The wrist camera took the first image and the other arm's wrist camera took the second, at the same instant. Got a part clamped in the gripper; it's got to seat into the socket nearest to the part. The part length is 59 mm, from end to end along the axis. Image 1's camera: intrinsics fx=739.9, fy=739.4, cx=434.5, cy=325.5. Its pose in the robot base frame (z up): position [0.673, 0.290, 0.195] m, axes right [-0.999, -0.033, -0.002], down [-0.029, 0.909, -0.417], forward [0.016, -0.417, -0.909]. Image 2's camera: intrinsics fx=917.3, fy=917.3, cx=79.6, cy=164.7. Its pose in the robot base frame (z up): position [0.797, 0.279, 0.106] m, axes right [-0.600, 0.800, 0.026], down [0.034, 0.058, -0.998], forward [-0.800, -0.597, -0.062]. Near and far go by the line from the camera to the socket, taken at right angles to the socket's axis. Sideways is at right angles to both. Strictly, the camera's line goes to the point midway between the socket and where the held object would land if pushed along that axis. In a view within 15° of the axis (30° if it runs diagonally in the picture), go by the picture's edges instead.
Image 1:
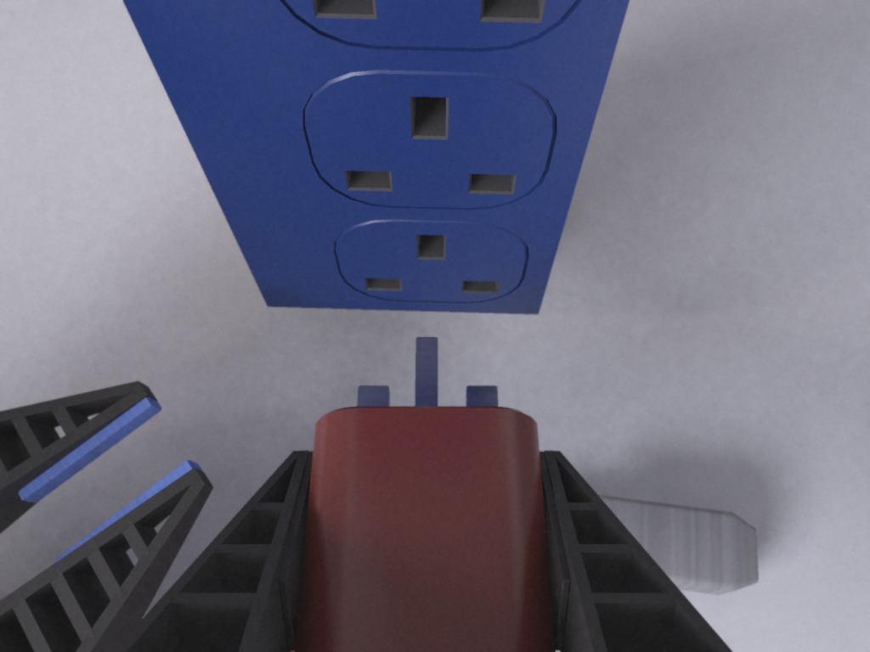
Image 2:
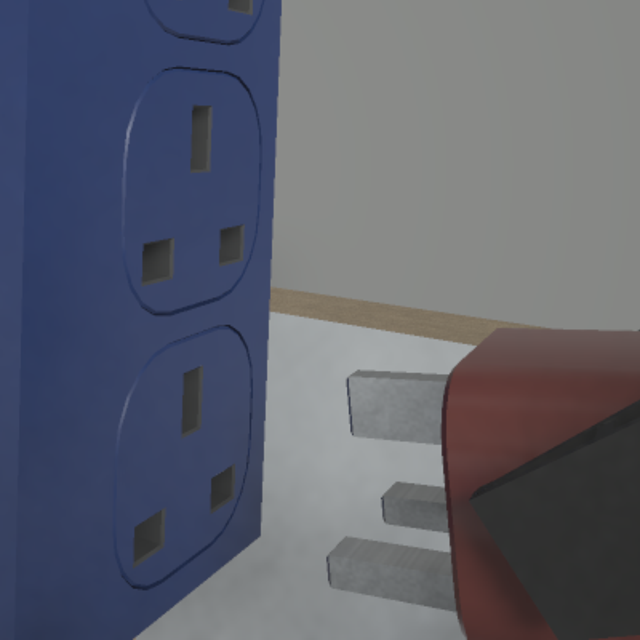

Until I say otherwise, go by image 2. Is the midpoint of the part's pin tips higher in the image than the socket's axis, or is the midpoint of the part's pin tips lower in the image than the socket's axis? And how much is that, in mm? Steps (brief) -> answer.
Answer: Tip at (356, 458), socket at (190, 450)
Gap along the axis ≈ 25.4 mm
Pushed straight in, it lands at (192, 416)
Its miss has a component of 32.9 px up in the image
Scale that way ≈ 6.83 px/mm
Offset = 32.9 / 6.83 = 4.8 mm
=> higher, 4.8 mm
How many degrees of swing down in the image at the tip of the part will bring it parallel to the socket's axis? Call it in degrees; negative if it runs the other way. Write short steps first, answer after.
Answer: Tip at (356, 458)
10 mm back along its center line: (433, 466)
If it were straight, that would be at (433, 477)
The difference has a component of 11.0 px up in the image
At about 8.04 px/mm, that's 11.0 / 8.04 = 1.4 mm
Its rear end leans asin(1.4 / 10) = 8° that way, so its tip points down in the image
=> -8
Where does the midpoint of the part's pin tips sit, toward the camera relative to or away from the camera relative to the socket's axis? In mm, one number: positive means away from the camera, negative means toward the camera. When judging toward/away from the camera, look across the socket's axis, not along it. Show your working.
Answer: Image 2: tip at (356, 458), socket at (190, 450)
Image 1: tip at (427, 366), socket at (431, 265)
Let g be the gap along the axis, d the offset away from image 2's camera, and s the offset downward in image 2
s ≈ -4.8 mm
In image 2 it looks 21.7 mm out along the axis: 0.89 g + 0.46 d + 0.01 s = 21.7
In image 1 it looks 0.0 mm across the axis (right is positive): 0.94 d - 0.35 s = 0.0
Solving: g = 25.4 mm, d = -1.8 mm
=> -1.8
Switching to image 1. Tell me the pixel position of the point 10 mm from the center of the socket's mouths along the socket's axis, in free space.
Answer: (429, 307)
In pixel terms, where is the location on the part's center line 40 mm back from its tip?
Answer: (426, 576)
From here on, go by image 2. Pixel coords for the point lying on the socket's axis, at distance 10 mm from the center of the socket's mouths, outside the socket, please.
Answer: (251, 467)
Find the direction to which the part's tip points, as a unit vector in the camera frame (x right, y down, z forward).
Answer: [-0.82, 0.08, 0.57]
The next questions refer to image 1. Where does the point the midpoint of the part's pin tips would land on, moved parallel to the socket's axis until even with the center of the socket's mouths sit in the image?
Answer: (431, 253)
